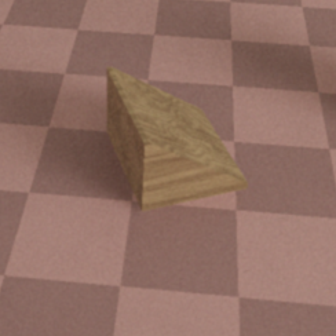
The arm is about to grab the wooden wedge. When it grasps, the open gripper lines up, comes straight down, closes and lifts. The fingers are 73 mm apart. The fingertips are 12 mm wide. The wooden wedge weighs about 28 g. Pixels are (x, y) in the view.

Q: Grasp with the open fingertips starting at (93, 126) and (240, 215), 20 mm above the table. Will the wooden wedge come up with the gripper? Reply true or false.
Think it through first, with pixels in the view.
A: Way in: clear.
The fingers overlap it by 15 mm from their tips.
They meet a corner or a slope.
That's too steep for friction to hold.
Answer: false
